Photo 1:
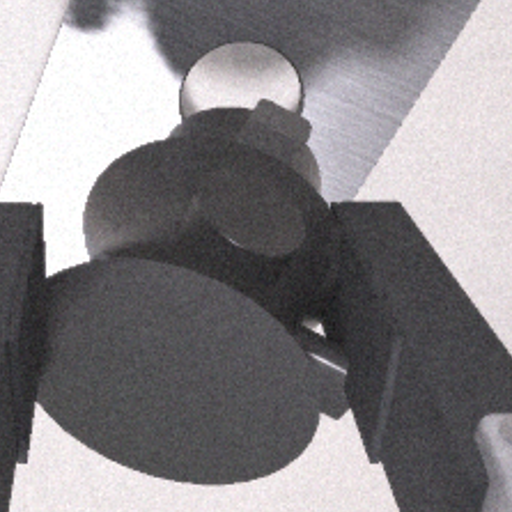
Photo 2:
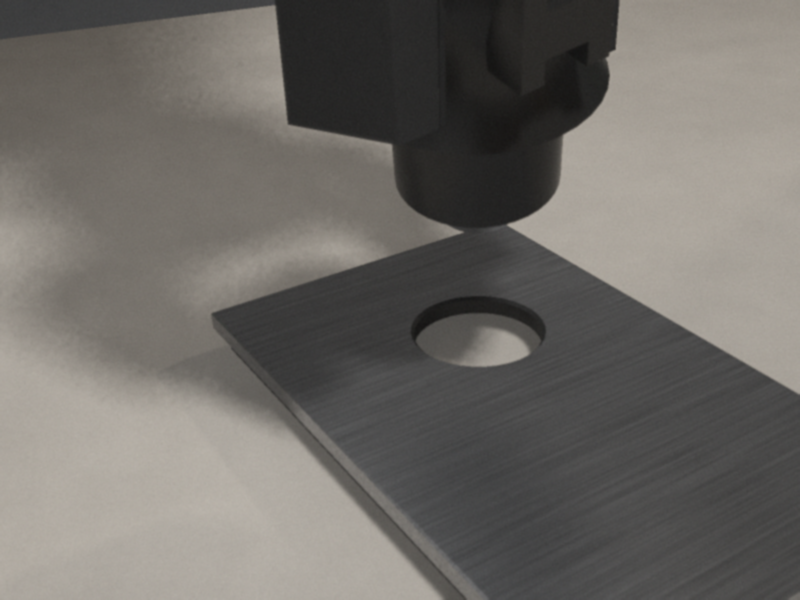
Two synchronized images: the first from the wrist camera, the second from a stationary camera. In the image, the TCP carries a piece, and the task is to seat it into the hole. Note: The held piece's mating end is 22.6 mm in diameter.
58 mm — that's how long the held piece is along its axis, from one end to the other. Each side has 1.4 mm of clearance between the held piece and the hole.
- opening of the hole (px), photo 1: (240, 102)
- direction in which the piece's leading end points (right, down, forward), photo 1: [0.31, -0.63, 0.72]
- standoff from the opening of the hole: 26.9 mm
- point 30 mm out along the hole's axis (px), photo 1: (249, 163)

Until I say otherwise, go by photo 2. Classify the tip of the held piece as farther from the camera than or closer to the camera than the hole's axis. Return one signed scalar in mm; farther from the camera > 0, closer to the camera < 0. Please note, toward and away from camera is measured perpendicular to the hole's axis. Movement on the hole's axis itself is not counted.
-0.4
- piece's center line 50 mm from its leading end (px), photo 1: (174, 344)
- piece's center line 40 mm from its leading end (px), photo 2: (475, 12)
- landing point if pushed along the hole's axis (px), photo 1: (239, 102)
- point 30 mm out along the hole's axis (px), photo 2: (477, 189)

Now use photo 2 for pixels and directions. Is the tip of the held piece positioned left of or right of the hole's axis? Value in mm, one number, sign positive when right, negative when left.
-0.1

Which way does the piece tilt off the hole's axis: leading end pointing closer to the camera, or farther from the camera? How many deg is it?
farther, 17 deg
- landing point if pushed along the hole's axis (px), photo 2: (477, 330)
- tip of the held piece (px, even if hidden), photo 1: (246, 156)
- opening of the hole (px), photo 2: (478, 329)
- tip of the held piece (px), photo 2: (477, 205)
